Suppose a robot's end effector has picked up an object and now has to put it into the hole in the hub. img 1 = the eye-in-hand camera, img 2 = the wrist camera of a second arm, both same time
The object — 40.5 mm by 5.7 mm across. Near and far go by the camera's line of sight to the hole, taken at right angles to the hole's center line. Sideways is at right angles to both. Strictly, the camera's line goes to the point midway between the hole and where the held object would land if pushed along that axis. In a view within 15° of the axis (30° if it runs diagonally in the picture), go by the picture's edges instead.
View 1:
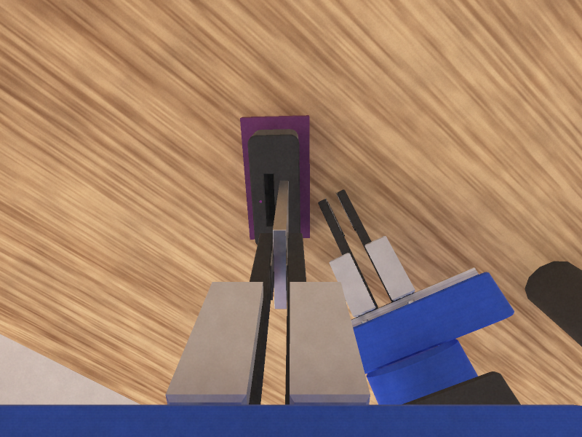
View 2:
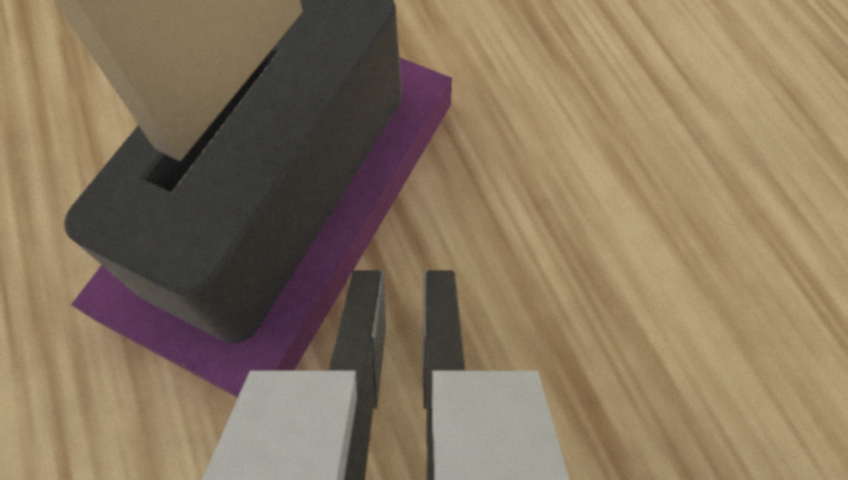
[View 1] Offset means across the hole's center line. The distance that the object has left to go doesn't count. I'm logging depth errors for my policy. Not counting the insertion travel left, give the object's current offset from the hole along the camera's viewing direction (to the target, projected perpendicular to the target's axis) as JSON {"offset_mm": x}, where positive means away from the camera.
{"offset_mm": -1.7}

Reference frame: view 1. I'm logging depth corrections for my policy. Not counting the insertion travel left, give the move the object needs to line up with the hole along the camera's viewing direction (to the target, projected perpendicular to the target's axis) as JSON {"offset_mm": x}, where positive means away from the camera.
{"offset_mm": 1.7}

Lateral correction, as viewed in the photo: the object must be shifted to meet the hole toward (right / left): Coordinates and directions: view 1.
Left

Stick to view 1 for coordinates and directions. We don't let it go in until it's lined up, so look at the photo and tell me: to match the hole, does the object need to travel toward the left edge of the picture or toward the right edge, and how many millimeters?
Toward the left edge, 11.0 mm
